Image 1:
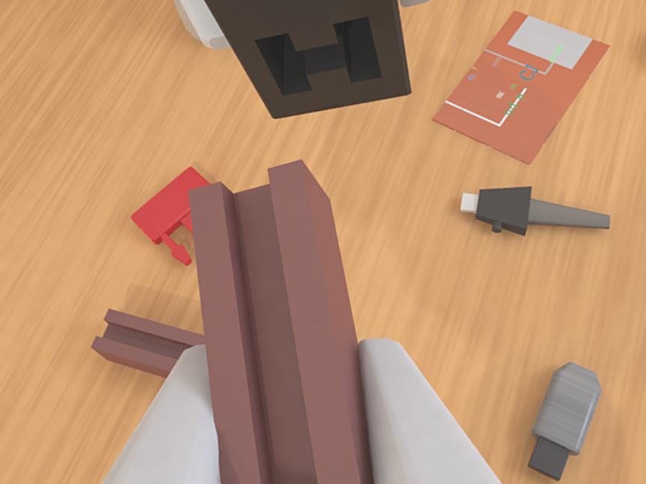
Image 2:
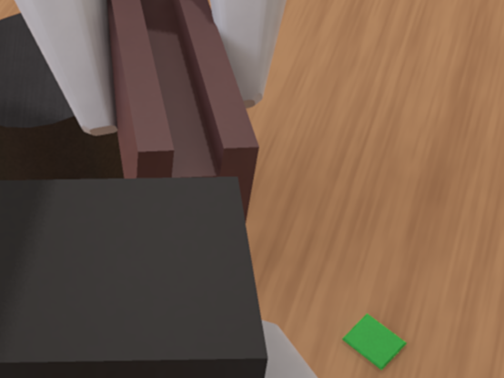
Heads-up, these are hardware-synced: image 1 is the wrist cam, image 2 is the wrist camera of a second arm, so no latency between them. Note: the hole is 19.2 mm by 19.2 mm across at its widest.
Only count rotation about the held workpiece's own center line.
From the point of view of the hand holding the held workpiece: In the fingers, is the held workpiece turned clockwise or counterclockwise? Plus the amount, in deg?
16° counterclockwise
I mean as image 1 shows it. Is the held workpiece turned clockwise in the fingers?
No
